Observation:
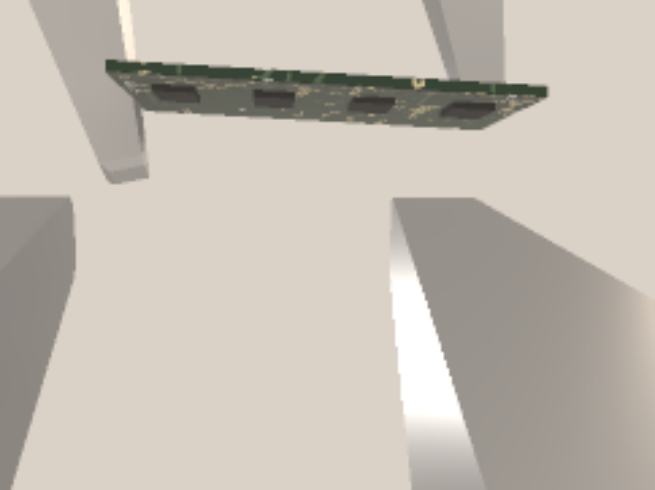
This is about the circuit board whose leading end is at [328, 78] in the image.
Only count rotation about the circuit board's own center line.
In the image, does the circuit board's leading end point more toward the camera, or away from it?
toward
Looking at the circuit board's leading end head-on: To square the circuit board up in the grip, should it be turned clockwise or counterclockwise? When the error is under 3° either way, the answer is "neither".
counterclockwise
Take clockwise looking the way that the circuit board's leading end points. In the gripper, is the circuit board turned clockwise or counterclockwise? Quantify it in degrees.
14° counterclockwise
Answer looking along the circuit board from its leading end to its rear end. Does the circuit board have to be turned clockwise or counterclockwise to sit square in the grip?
counterclockwise
